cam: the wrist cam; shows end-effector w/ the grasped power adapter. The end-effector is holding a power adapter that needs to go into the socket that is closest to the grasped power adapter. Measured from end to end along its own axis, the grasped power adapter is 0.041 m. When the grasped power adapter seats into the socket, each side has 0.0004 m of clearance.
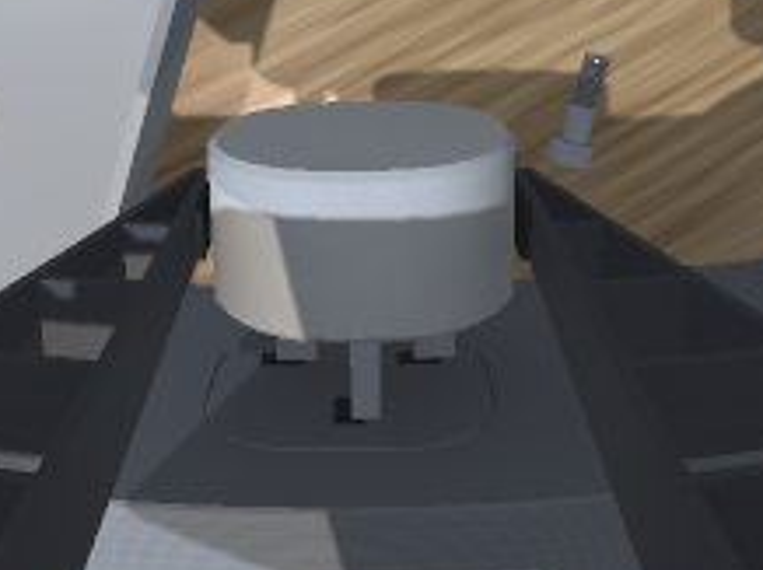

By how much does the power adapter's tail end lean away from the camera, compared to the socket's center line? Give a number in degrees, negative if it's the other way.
0

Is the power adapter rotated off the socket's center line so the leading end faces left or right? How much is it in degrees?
0°
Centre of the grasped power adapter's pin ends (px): [366, 383]
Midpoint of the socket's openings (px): [350, 386]
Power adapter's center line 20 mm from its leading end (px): [363, 267]

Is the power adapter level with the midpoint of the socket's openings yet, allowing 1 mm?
Yes
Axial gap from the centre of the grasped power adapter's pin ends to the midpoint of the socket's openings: 0.2 mm
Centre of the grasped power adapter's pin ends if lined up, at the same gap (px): [350, 385]
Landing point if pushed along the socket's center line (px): [366, 384]
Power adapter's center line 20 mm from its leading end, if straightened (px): [363, 267]
